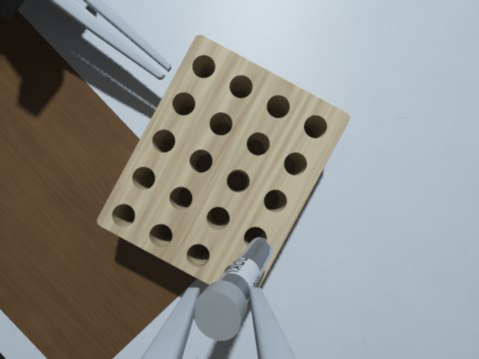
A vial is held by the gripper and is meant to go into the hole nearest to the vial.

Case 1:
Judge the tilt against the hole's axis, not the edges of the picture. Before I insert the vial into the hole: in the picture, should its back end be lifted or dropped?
Lifted
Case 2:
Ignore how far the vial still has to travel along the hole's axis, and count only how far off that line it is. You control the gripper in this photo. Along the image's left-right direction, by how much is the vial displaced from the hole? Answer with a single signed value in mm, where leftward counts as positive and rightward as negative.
-2.0 mm
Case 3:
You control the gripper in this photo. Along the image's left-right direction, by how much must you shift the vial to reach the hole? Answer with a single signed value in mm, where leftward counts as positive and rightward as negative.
+2.0 mm
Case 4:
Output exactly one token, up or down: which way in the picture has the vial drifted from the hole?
down
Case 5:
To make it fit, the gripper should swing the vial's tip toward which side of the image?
Left
